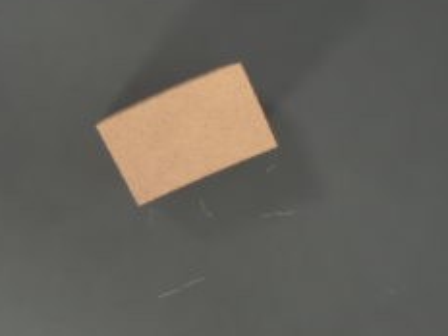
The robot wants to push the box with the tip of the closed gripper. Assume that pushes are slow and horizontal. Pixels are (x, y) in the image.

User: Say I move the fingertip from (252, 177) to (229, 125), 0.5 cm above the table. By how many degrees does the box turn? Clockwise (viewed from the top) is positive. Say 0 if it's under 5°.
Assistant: -24
